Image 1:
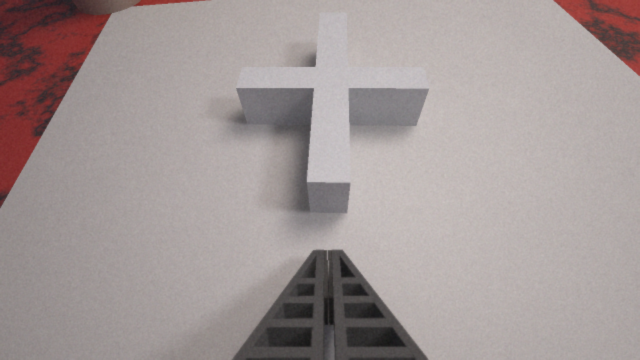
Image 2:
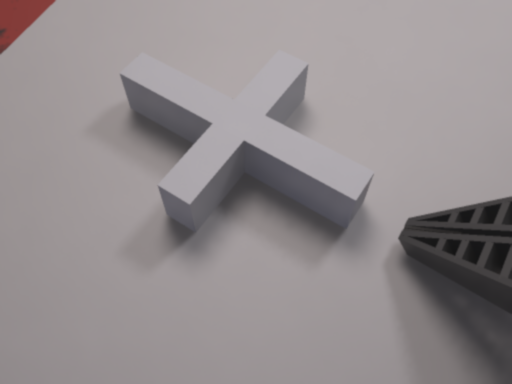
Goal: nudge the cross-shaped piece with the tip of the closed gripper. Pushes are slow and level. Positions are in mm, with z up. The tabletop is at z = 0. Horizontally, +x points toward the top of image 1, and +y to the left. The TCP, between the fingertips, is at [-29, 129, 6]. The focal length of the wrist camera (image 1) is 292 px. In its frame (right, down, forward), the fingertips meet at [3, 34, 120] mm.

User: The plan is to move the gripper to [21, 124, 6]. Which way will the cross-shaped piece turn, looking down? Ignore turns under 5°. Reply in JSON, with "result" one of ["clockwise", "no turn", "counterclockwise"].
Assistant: {"result": "no turn"}

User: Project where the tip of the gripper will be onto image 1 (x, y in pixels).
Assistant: [336, 164]
